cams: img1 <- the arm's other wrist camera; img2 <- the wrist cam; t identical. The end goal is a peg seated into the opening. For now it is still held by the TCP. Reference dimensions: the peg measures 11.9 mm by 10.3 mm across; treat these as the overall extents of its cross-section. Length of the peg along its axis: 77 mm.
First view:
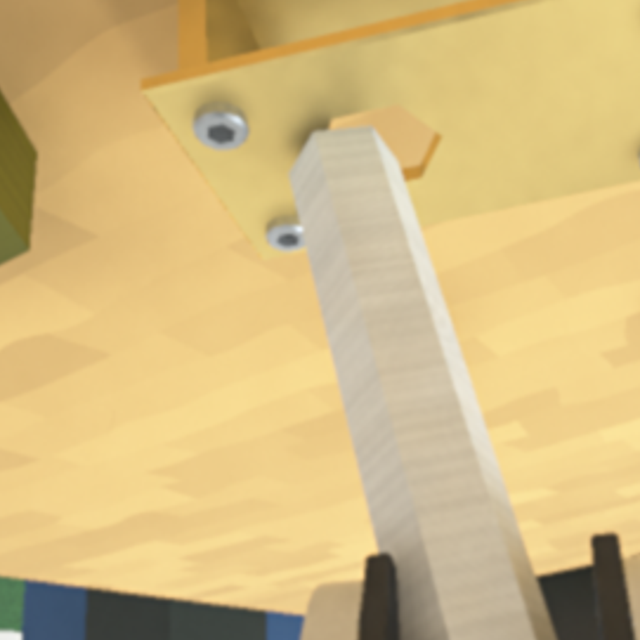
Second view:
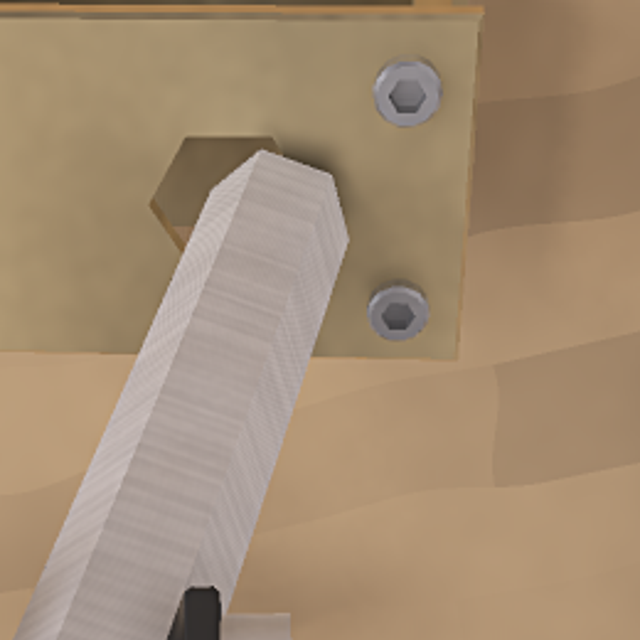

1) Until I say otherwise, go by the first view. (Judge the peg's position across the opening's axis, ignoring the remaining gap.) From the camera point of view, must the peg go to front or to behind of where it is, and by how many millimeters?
To front, 1 mm
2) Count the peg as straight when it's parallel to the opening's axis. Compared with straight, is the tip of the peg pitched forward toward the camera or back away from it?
The tip is pitched back away from the camera.
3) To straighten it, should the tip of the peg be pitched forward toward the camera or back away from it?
The tip should be pitched forward toward the camera.
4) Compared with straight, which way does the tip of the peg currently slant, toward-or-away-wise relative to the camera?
Away from the camera
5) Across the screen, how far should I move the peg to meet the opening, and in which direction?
4 mm to the right
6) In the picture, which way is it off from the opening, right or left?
left
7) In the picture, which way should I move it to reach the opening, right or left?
right
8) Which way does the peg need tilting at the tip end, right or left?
Right
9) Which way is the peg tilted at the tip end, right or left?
Left
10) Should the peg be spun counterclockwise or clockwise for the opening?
Counterclockwise
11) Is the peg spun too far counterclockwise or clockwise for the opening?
Clockwise
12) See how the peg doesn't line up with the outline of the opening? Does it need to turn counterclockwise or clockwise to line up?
counterclockwise
